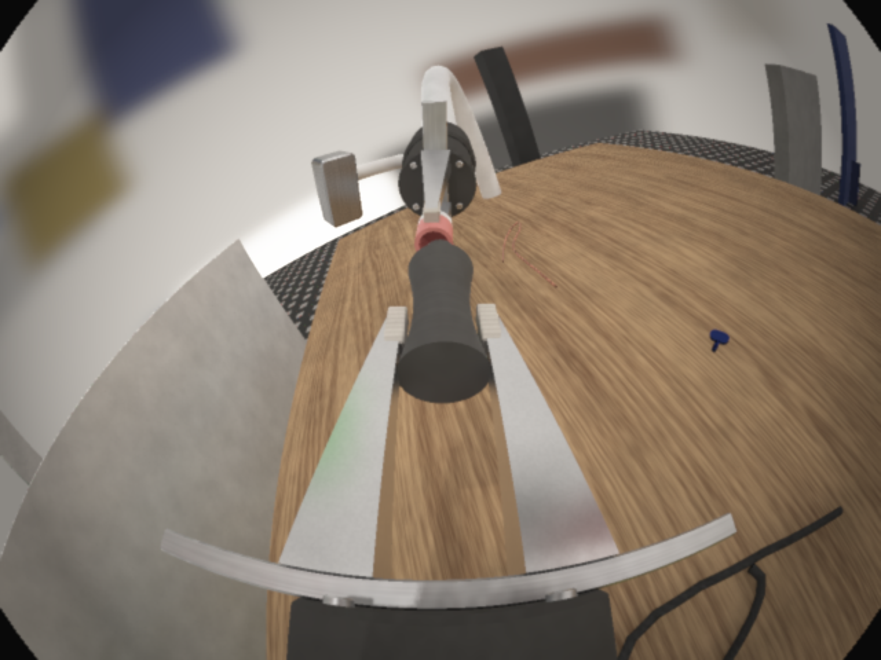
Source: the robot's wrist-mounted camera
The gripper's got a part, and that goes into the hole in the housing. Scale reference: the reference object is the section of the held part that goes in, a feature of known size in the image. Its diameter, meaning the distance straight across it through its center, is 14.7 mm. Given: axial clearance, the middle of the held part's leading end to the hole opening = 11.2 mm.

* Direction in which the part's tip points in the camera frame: [-0.02, -0.67, 0.74]
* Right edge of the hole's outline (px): (448, 245)
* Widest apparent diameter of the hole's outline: 30 px
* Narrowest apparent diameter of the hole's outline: 26 px
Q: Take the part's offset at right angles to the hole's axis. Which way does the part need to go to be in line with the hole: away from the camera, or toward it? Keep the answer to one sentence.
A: It needs to go away from the camera.
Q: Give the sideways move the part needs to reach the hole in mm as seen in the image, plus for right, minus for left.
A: -3.3 mm
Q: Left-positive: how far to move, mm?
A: 3.3 mm
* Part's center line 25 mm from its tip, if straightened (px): (438, 282)
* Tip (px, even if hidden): (440, 252)
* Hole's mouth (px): (433, 244)
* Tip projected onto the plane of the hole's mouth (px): (440, 242)
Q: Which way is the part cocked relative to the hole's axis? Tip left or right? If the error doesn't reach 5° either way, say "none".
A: none
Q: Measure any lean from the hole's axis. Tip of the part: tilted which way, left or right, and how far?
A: 2° to the left
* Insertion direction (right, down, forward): [0.02, -0.67, 0.74]
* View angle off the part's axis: 28°
